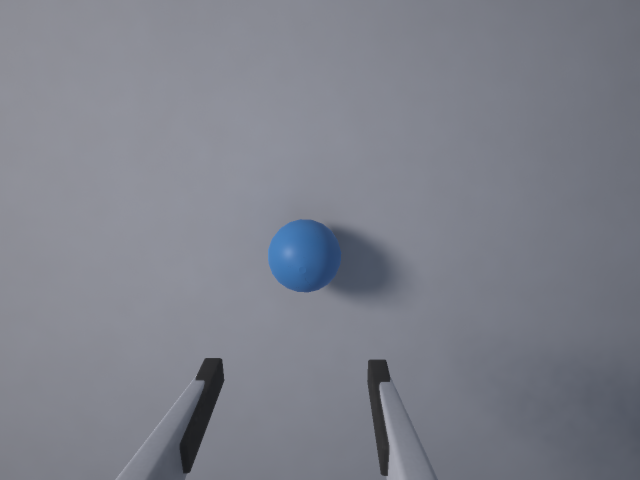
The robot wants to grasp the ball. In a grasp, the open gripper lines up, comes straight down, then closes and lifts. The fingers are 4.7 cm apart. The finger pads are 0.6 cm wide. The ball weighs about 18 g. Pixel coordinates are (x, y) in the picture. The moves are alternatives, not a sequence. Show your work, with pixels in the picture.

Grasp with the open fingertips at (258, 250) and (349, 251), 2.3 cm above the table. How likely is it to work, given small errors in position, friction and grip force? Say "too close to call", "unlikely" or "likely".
Way in: clear.
The fingers overlap it by 1.5 cm from their tips.
Width at the pads: 3.6 cm
Once gripped, the pads press on it about 10° from head-on.
Weight: about 18 g
Center of mass: (304, 255), 0.4 cm horizontally from the middle of where it's gripped
The pads can hold that.
Answer: likely

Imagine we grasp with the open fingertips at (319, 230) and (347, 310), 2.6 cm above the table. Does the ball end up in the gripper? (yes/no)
Way in: a finger hits the ball at (311, 234).
Answer: no
